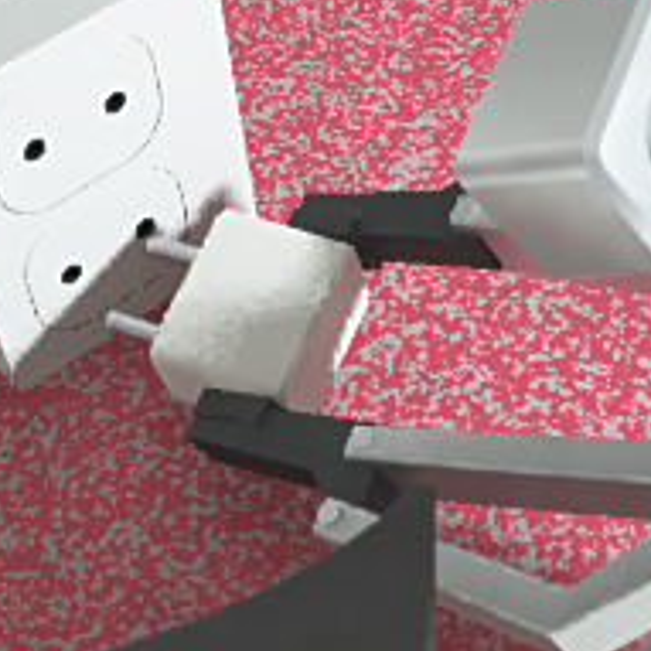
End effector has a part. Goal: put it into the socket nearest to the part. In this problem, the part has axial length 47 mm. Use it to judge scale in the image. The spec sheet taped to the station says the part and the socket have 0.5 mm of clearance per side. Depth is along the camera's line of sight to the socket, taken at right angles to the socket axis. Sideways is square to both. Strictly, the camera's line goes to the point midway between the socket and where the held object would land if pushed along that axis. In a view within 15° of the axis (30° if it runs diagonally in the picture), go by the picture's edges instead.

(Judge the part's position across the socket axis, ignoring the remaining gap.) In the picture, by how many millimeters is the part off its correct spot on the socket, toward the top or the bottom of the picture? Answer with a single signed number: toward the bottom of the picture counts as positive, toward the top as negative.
+2 mm
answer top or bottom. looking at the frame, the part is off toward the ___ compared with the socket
bottom
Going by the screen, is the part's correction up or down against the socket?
The correction is up on the screen.
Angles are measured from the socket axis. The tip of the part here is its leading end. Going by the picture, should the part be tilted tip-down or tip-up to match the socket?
tip-up
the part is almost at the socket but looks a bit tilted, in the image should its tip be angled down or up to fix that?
its tip should be angled up.
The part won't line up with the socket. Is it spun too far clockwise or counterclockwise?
It's spun 13.2° too far counterclockwise.
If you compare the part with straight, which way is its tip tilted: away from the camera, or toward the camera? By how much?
Toward the camera, 10.3 degrees
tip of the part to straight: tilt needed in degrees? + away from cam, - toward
+10.3°
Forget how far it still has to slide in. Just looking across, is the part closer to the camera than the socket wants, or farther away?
farther away
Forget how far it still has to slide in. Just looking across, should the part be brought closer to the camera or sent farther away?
closer
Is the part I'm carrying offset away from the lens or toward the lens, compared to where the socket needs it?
It's offset away from the lens.
